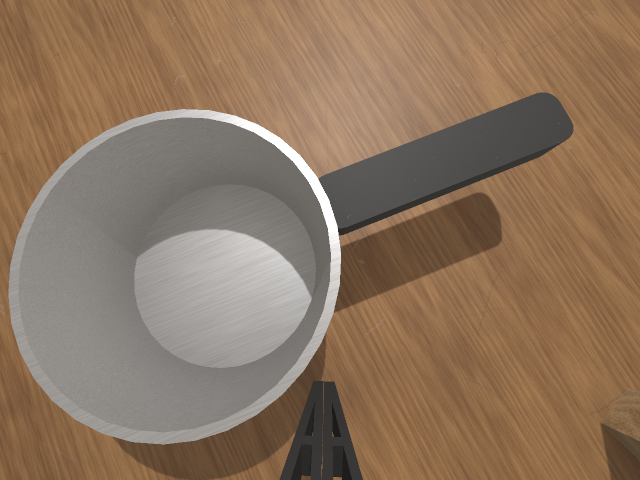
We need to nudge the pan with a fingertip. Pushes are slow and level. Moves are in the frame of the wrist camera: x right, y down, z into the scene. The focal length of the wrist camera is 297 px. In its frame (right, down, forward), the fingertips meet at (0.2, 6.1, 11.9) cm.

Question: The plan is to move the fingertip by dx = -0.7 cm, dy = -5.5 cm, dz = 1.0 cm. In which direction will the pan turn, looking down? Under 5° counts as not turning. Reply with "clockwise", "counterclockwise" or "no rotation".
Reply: counterclockwise

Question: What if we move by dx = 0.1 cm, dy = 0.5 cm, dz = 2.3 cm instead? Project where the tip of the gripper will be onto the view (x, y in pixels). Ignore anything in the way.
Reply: (324, 376)

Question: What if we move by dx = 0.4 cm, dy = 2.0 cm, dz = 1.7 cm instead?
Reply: (331, 416)

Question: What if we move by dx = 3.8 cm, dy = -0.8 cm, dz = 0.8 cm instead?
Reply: (412, 363)
